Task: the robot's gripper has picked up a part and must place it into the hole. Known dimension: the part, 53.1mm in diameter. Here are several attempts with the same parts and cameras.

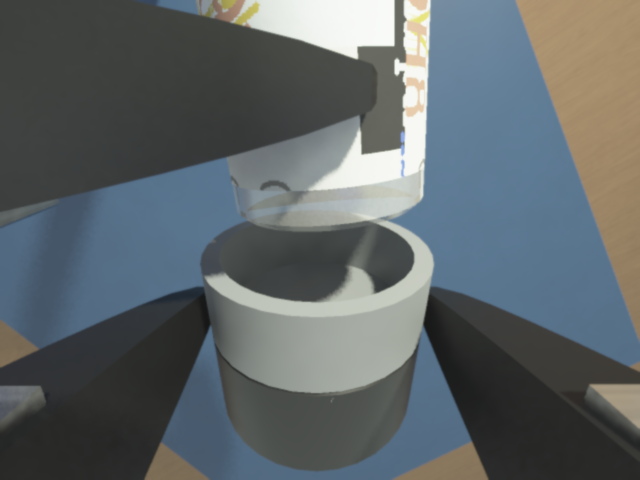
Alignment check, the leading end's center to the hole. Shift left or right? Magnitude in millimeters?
left, 3 mm
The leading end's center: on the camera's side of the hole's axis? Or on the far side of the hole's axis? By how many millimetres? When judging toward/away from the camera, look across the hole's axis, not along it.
far side, 1 mm
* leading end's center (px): (328, 202)
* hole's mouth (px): (317, 246)
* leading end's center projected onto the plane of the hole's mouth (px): (328, 244)
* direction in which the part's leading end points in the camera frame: [0.09, 0.93, 0.37]
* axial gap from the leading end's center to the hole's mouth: 14 mm

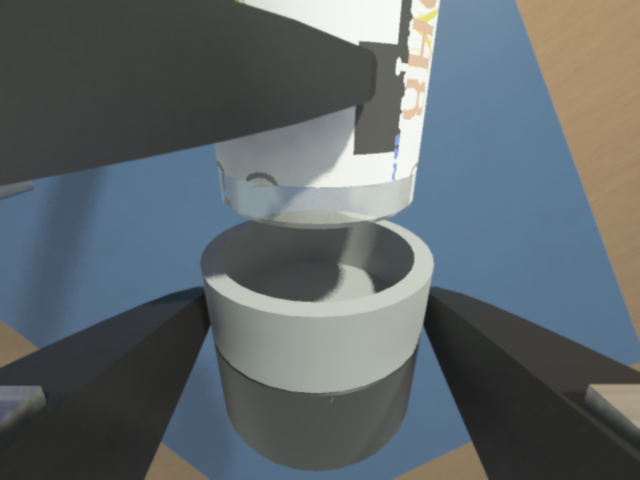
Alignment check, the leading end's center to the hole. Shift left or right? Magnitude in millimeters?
0 mm
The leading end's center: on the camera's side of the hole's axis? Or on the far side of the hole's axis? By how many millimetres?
0 mm
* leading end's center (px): (317, 196)
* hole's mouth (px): (317, 246)
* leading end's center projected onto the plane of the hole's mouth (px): (317, 246)
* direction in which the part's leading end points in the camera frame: [-0.01, 0.91, 0.41]
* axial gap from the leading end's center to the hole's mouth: 16 mm

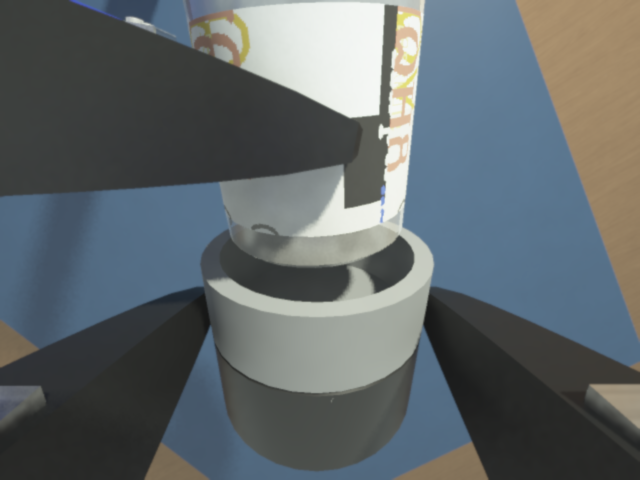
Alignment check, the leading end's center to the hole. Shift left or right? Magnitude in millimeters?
0 mm
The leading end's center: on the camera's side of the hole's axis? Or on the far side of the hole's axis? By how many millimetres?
far side, 5 mm
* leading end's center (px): (316, 224)
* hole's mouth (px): (317, 246)
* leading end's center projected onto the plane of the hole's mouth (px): (316, 240)
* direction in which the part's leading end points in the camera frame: [0.04, 0.88, 0.48]
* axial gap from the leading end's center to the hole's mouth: 5 mm

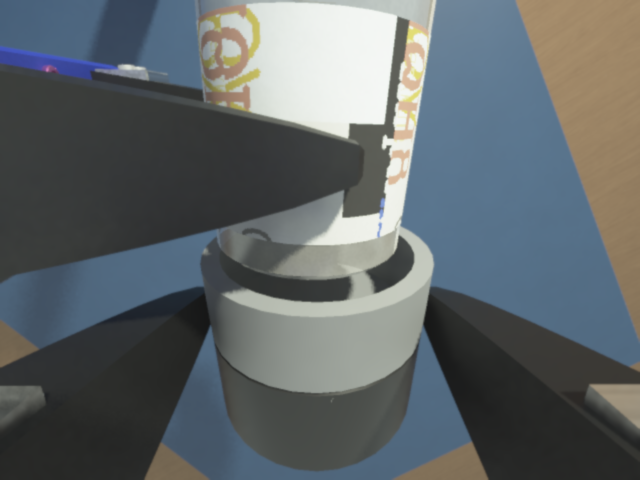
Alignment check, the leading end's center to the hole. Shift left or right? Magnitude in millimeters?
right, 3 mm
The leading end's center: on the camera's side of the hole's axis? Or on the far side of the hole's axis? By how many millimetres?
0 mm
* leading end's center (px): (308, 238)
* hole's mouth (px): (317, 246)
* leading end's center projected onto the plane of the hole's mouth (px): (308, 246)
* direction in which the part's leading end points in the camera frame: [-0.05, 0.92, 0.40]
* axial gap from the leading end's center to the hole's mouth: 3 mm

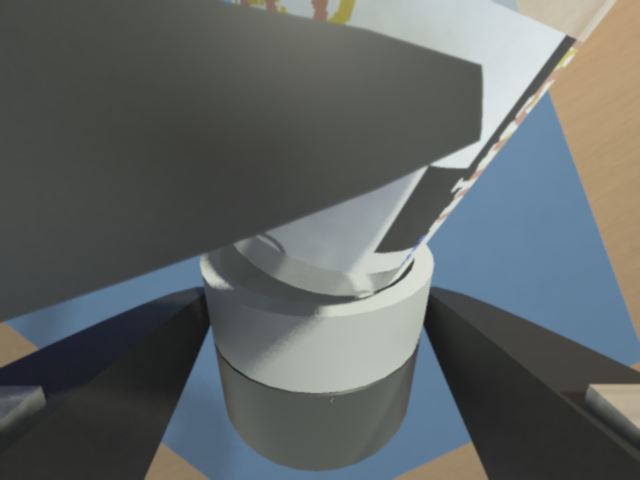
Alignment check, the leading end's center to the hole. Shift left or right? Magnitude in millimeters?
0 mm
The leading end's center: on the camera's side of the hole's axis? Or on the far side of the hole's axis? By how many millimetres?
camera's side, 8 mm
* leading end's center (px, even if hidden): (318, 216)
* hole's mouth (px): (317, 246)
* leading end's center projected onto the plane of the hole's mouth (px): (318, 258)
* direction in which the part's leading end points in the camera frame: [-0.29, 0.68, 0.68]
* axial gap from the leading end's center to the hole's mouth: 13 mm

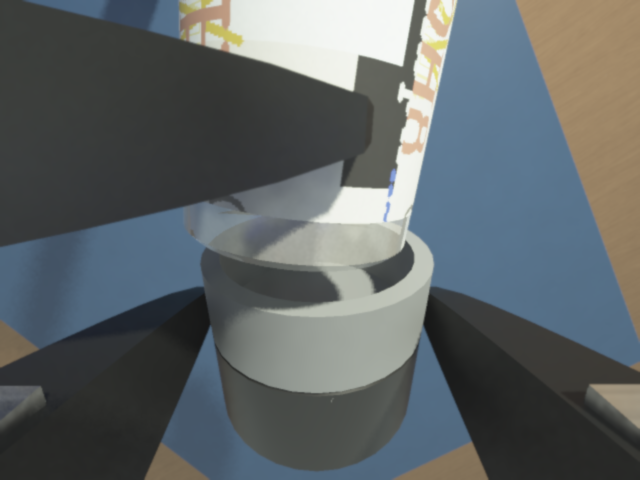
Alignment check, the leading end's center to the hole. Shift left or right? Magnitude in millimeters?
right, 6 mm
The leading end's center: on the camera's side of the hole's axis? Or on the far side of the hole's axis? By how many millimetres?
camera's side, 14 mm
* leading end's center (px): (296, 231)
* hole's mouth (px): (317, 246)
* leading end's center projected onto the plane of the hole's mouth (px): (298, 268)
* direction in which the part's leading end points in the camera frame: [-0.12, 0.94, 0.31]
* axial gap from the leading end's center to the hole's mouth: 11 mm

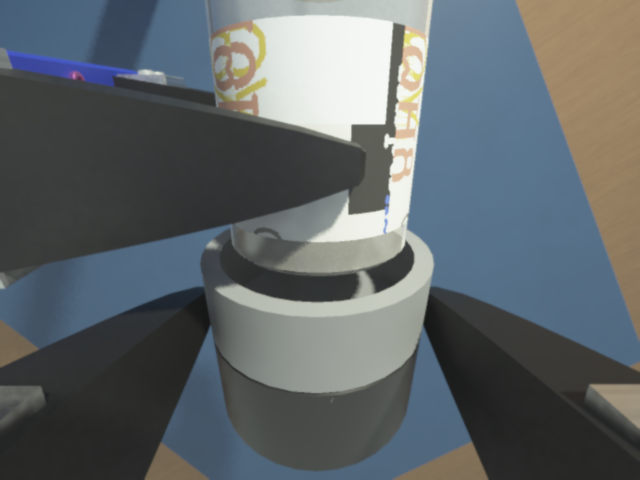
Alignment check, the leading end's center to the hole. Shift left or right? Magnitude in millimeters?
0 mm
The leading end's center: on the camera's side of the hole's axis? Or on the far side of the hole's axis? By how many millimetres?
far side, 2 mm
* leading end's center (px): (318, 239)
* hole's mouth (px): (317, 246)
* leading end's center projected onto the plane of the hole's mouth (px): (318, 242)
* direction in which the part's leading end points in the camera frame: [0.00, 0.93, 0.37]
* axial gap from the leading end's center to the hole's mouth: 1 mm

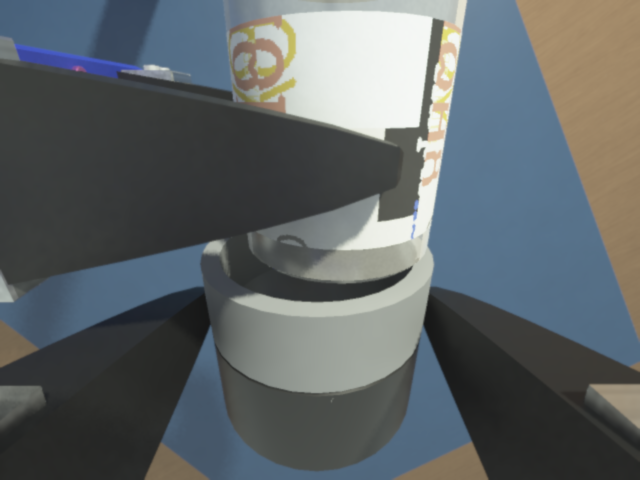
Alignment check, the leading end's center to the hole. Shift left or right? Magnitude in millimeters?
left, 6 mm
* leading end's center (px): (336, 240)
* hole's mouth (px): (317, 246)
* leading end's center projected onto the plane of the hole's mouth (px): (336, 246)
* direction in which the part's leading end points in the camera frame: [0.00, 0.91, 0.41]
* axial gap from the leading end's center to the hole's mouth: 2 mm
